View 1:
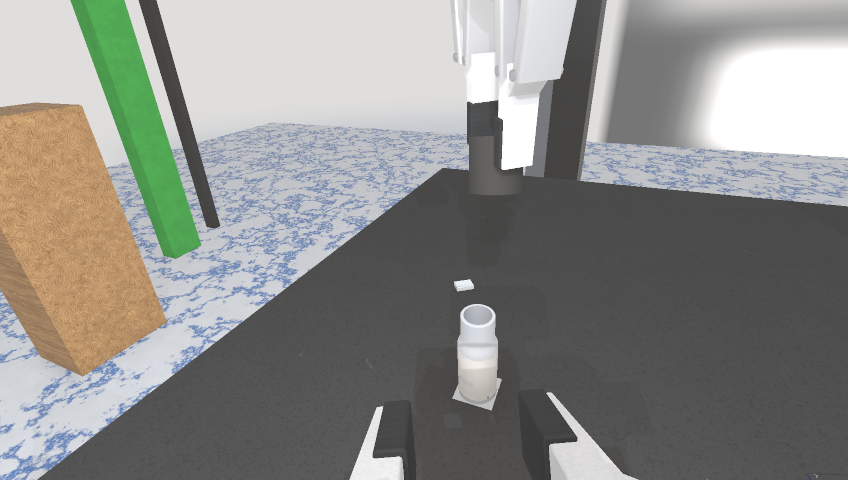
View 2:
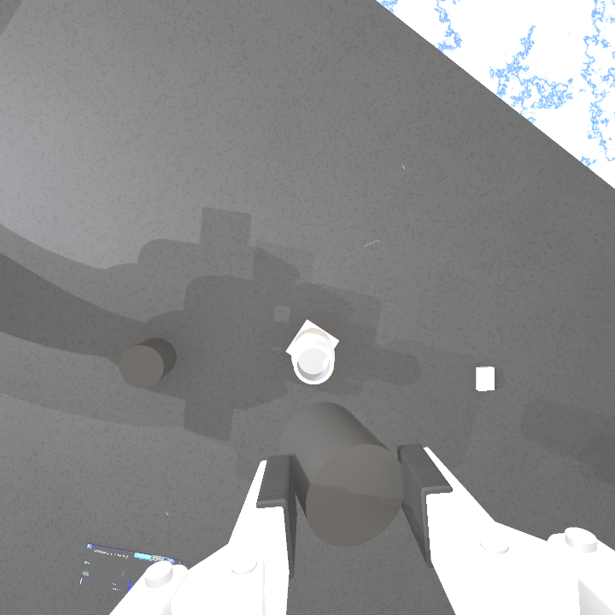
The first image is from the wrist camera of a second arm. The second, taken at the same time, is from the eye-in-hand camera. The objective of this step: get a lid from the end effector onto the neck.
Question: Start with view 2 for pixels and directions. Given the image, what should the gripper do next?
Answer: Swing the lid's rear end 17 deg left and 5 deg up in the image, pivoting on its leading end. Shift the lid 1.2 mm left and 10.5 mm up in the image. Then slide it straight on.
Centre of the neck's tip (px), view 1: (477, 314)
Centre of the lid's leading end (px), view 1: (495, 192)
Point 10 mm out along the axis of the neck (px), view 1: (477, 303)
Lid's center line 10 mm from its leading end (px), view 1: (495, 175)
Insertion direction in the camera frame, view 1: [0.06, 0.86, 0.51]
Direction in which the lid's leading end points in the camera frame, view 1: [0.03, 0.98, 0.22]
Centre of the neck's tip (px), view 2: (313, 364)
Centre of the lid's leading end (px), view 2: (320, 442)
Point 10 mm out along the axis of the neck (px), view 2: (313, 368)
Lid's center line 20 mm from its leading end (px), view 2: (341, 473)
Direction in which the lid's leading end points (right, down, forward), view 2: [-0.30, -0.13, 0.95]
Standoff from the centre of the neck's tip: 89.2 mm
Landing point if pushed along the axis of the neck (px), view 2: (315, 382)
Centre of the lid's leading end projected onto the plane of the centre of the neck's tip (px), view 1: (492, 311)
